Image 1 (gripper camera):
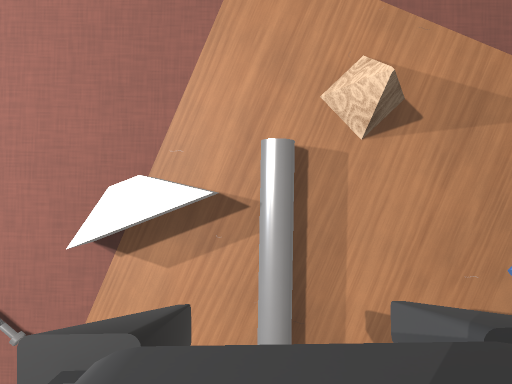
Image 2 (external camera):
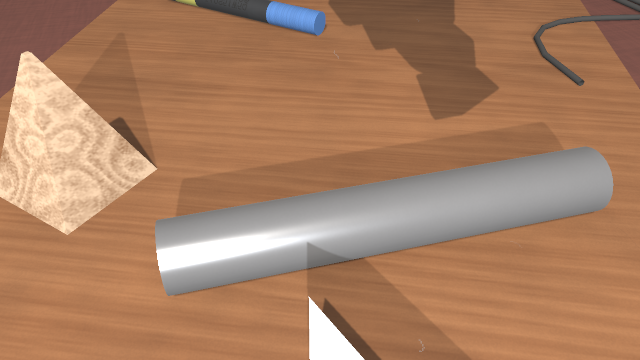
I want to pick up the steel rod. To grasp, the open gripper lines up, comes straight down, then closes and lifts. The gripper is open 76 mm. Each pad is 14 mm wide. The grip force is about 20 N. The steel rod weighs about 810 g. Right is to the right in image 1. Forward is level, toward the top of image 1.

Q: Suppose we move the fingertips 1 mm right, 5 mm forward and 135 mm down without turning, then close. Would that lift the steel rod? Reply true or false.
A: false

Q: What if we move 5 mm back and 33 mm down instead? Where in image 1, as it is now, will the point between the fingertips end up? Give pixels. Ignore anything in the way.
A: (284, 305)

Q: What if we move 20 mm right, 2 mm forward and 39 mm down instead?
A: (323, 287)

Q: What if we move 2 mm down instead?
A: (290, 319)

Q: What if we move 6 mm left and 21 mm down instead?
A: (272, 303)

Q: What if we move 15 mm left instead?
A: (250, 321)

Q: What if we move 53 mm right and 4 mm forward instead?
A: (430, 311)
